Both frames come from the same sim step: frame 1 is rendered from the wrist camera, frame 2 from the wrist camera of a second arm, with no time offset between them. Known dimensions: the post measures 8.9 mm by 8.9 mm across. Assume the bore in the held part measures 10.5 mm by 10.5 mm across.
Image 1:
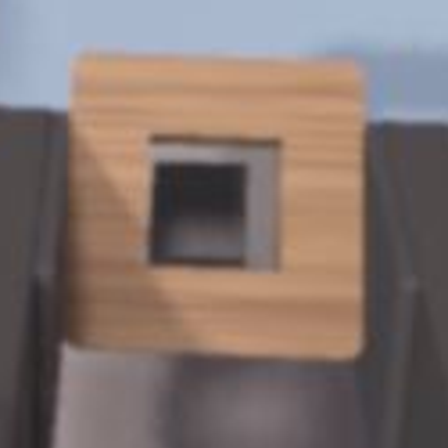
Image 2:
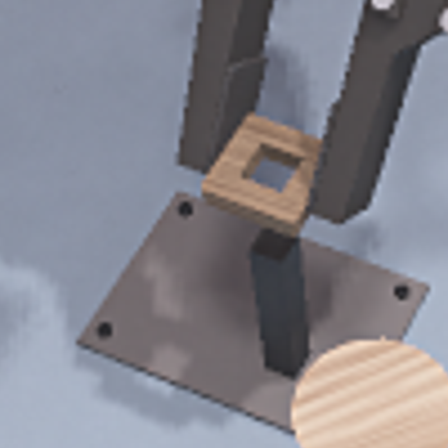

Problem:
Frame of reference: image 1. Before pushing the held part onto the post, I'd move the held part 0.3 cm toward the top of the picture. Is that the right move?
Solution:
Yes. It's already straight, so go ahead.
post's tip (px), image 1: [200, 208]
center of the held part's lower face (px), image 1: [210, 210]
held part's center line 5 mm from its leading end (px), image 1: [214, 202]
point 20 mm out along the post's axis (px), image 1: [210, 176]
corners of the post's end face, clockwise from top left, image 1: [153, 160], [248, 162], [247, 258], [151, 255]
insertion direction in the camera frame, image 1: [0.03, 0.22, 0.97]
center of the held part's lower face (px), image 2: [273, 182]
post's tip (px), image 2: [274, 242]
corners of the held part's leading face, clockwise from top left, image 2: [251, 128], [343, 162], [295, 239], [201, 203]
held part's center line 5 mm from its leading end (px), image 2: [271, 168]
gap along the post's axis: 1.9 cm
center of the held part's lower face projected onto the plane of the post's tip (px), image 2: [278, 233]
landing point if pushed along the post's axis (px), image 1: [201, 237]

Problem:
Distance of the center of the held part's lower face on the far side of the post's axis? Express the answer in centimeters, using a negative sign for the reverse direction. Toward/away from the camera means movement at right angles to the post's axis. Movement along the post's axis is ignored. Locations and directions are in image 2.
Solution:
0.2

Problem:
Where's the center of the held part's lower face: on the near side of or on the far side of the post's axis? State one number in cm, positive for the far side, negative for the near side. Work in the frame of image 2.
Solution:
0.2

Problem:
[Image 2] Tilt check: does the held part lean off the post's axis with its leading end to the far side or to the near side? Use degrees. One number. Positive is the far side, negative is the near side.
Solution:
-0.3
